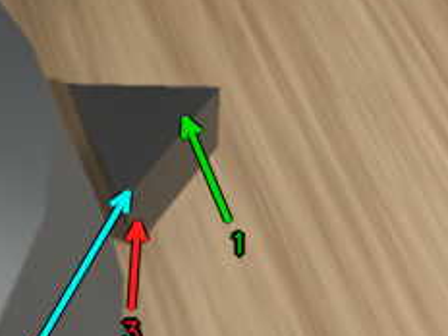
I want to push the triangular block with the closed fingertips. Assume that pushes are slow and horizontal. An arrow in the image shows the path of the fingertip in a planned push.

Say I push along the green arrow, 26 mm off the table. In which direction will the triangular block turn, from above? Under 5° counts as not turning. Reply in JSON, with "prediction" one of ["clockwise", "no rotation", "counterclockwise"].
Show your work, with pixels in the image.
The push goes from (228, 219) to (185, 119).
In the image, it goes mostly up.
The center of mass is at (142, 152). Projected to the push's height, it's at (140, 140).
The push's line passes right of the center of mass.
Pushing up, right of the center of mass, turns it counterclockwise.
Answer: {"prediction": "counterclockwise"}
